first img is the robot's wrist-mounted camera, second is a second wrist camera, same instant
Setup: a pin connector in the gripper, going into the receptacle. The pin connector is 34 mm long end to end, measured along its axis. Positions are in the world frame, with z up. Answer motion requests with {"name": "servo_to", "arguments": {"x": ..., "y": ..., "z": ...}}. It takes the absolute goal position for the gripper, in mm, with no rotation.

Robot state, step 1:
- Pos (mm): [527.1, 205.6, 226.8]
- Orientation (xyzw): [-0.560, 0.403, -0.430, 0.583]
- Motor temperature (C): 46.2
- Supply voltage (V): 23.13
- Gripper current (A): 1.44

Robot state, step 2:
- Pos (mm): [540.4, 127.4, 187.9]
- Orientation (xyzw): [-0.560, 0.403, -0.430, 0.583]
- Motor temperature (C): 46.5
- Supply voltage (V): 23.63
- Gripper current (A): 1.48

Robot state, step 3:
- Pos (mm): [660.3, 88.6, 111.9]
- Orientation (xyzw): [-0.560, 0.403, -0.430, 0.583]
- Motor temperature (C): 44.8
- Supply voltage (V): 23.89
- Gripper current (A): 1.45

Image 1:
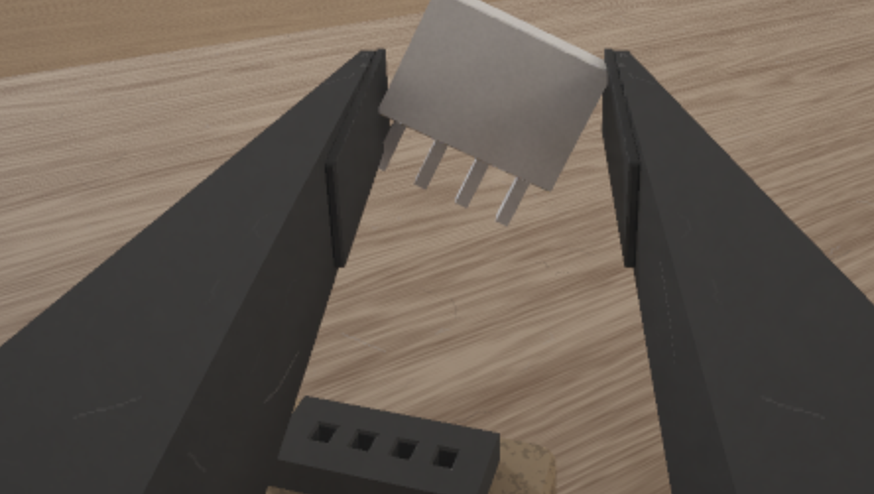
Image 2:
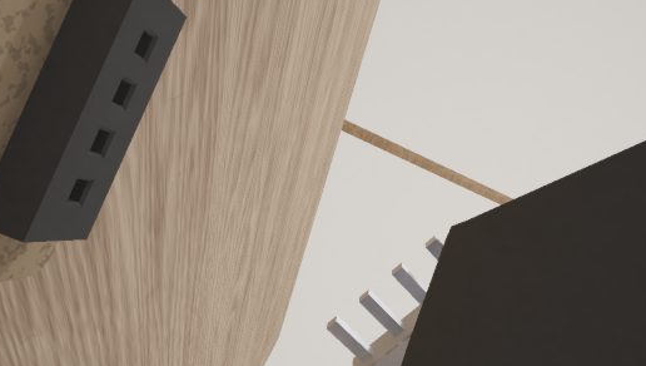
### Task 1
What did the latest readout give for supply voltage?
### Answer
23.89 V

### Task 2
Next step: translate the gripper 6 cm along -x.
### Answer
{"name": "servo_to", "arguments": {"x": 600.3, "y": 88.6, "z": 111.9}}
